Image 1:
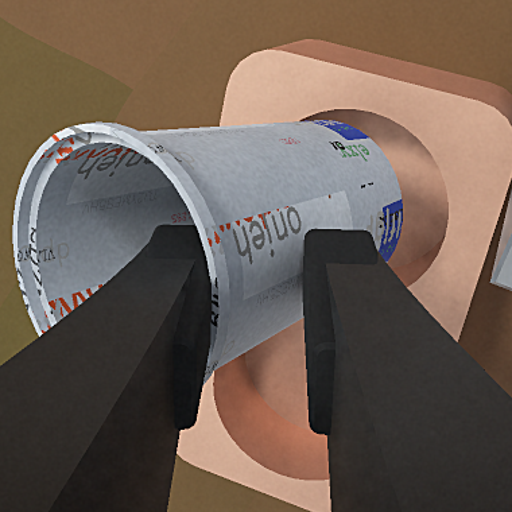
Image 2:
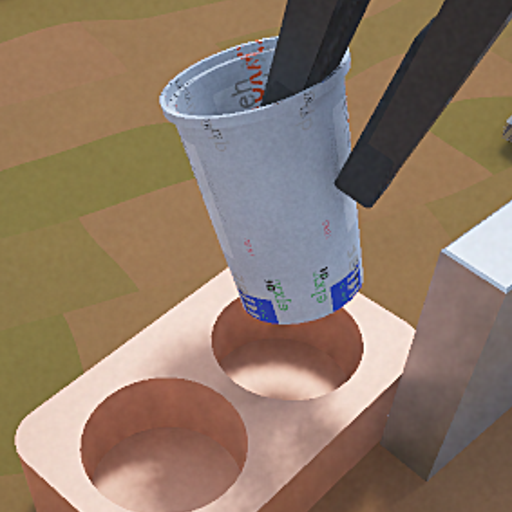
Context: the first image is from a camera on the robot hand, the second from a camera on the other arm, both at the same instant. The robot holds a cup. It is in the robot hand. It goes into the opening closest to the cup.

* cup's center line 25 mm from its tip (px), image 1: [235, 233]
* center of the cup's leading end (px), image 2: [301, 286]
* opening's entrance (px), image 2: [287, 340]

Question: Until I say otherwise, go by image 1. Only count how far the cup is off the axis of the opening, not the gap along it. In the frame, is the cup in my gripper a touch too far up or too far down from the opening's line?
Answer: up

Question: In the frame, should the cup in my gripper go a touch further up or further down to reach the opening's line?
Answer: down

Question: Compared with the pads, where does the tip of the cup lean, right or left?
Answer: right
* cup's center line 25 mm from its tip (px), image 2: [279, 192]
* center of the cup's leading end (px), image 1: [327, 204]

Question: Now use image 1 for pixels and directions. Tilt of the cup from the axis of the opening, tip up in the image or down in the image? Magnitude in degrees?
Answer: 2° down
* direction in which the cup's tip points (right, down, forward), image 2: [0.26, 0.73, 0.63]
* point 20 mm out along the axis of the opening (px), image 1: [320, 238]
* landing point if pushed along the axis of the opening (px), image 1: [347, 185]
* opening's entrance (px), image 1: [346, 209]
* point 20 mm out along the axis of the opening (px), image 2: [294, 282]

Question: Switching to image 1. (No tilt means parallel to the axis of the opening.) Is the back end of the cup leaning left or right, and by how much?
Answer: Left, 20°

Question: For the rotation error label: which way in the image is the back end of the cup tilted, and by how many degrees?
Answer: Left, 20°
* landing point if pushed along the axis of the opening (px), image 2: [295, 328]

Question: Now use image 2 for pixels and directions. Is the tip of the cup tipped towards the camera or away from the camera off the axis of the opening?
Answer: towards

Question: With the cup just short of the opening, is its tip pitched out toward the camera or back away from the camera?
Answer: Out toward the camera
